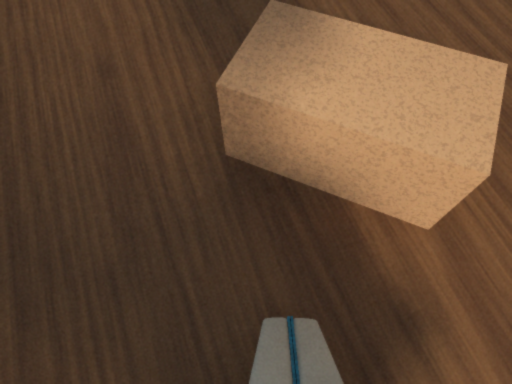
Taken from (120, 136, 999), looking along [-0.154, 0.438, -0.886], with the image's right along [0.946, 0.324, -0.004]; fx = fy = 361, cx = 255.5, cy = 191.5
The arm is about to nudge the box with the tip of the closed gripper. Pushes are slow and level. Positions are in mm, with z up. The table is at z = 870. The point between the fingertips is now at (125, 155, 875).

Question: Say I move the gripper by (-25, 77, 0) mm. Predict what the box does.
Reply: It slides, and turns clockwise by about 25° (seen from above).
